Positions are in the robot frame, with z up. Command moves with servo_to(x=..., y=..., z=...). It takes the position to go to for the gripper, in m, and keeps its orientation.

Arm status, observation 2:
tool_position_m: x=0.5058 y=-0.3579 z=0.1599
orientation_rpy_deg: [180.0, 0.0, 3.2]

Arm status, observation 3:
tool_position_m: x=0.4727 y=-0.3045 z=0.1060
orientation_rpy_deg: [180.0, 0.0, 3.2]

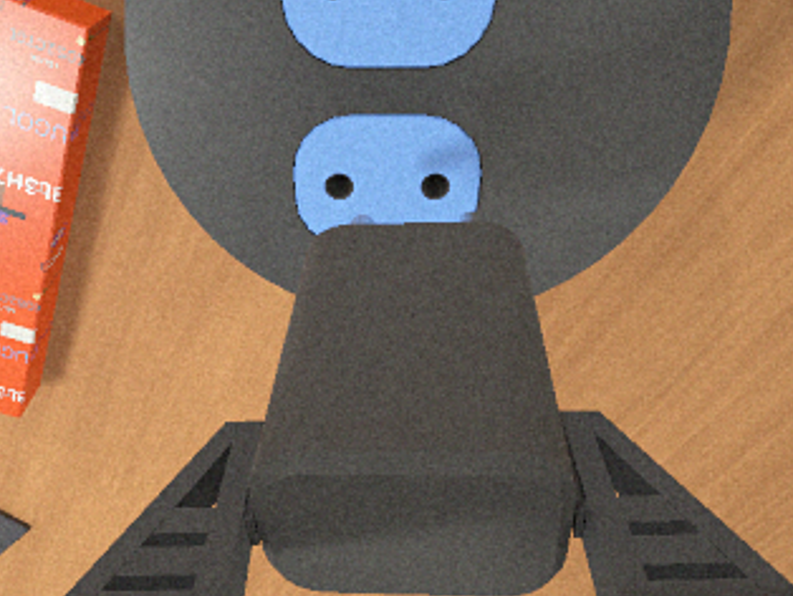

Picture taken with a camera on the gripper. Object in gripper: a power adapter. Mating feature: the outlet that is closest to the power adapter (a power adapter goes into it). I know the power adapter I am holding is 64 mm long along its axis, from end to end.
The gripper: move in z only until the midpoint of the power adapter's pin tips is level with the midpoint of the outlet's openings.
servo_to(x=0.4727, y=-0.3045, z=0.0904)
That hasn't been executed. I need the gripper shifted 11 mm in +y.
servo_to(x=0.4727, y=-0.2935, z=0.1060)
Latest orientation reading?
[180.0, 0.0, 3.2]
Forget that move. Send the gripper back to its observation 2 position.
servo_to(x=0.5058, y=-0.3579, z=0.1599)
